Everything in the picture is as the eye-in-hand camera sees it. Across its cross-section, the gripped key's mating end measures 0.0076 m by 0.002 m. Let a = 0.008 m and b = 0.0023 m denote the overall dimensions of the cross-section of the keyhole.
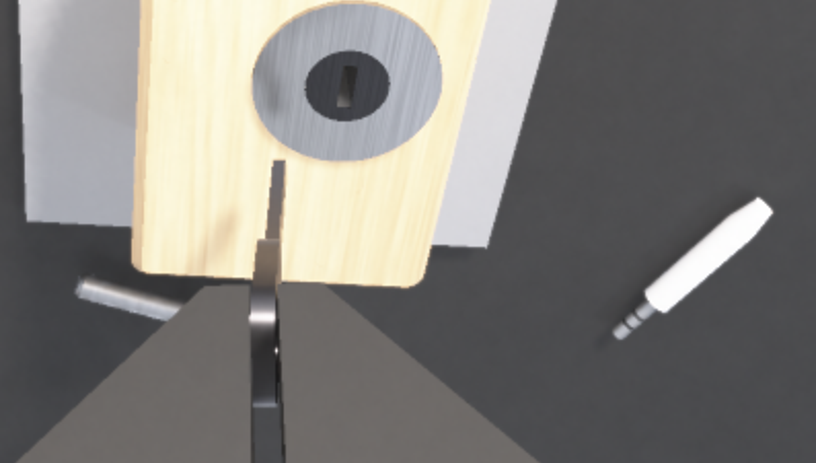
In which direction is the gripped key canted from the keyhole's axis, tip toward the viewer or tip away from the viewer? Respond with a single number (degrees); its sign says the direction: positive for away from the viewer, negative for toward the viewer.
7
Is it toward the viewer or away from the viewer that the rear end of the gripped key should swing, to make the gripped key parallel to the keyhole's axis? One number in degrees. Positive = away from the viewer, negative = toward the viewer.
7
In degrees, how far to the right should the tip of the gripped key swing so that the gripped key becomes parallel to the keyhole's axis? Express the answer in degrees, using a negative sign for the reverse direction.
-4
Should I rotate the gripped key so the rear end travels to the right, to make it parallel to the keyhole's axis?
yes
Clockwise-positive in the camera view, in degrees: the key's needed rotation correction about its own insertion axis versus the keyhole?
7°
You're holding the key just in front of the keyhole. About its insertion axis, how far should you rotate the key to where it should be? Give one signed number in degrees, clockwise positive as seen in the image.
+7°
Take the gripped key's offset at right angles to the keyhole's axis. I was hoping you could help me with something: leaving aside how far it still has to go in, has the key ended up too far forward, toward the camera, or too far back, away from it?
back
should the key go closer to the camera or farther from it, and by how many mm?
closer to the camera, 9.0 mm
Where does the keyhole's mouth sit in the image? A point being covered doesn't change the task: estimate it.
x=347, y=86
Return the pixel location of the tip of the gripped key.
x=280, y=170
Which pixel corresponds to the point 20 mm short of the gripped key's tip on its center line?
x=273, y=244
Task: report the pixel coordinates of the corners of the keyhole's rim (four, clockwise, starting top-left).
x=343, y=65, x=358, y=66, x=351, y=107, x=336, y=106
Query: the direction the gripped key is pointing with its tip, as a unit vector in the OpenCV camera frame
[0.05, -0.51, 0.86]
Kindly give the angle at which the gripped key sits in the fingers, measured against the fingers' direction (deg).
7
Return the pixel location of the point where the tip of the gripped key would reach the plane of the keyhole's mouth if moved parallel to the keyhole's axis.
x=278, y=138
